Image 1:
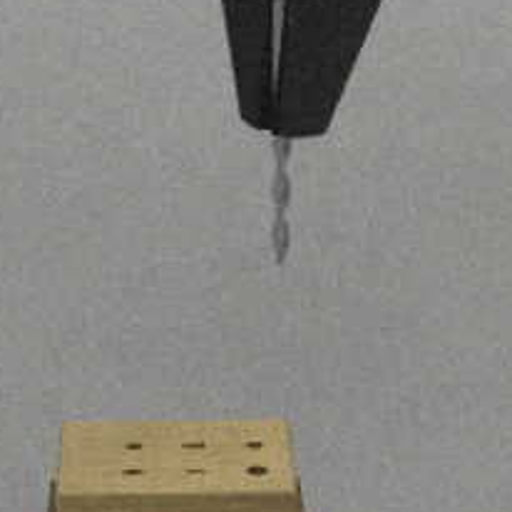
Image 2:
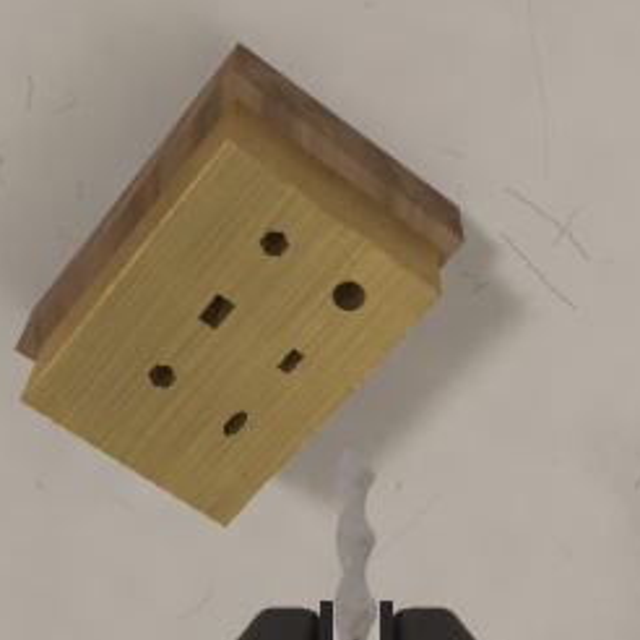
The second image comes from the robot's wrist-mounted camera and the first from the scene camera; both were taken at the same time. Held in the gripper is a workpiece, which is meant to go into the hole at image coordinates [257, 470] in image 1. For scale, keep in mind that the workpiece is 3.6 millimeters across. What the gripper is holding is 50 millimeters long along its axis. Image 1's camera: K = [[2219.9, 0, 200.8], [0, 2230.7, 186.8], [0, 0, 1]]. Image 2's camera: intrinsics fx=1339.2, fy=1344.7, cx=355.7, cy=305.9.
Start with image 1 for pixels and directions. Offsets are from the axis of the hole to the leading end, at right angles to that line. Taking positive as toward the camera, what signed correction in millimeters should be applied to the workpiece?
+2.3 mm

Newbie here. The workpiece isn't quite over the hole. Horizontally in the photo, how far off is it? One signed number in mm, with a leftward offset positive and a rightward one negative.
-4.0 mm
